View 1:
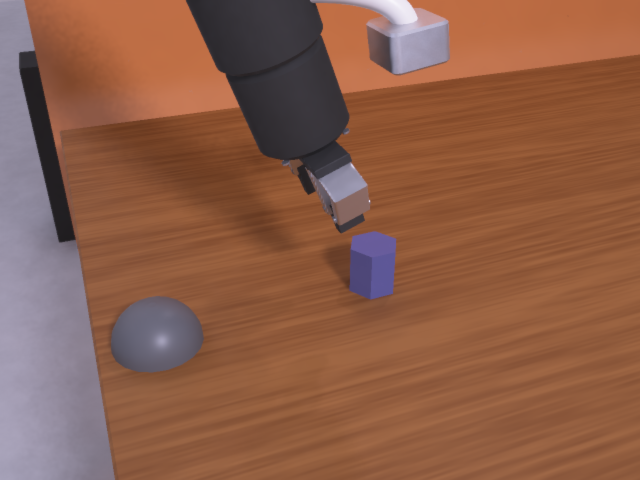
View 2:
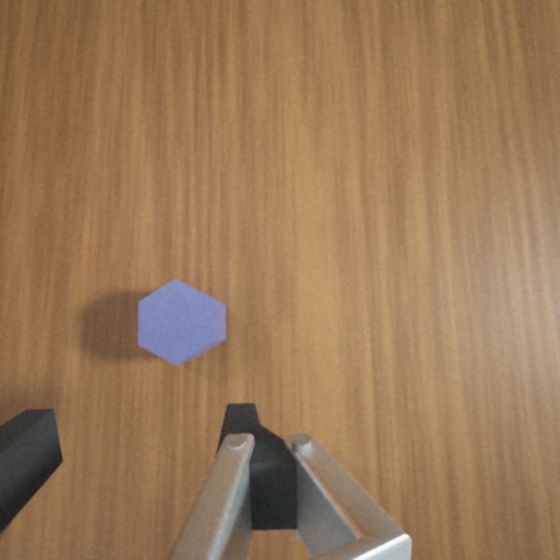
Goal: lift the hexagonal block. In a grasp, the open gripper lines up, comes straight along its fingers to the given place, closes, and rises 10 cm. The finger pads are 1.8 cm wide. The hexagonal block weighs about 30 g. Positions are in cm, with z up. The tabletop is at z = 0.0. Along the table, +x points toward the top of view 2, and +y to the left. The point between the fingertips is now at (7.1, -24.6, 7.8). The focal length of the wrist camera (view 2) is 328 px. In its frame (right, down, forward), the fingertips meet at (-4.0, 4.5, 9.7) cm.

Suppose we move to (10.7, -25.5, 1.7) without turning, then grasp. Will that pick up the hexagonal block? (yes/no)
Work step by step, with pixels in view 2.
Open fingertips: (164, 318) and (265, 315)
Their height above the table: 1.7 cm
Way in: a finger hits the hexagonal block at (148, 349).
Answer: no

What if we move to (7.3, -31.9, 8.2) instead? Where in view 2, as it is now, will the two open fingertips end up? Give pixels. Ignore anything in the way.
(307, 431) and (481, 425)

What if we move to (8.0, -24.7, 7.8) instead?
(63, 403) and (231, 398)

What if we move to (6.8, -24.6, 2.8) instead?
(131, 406) and (244, 403)
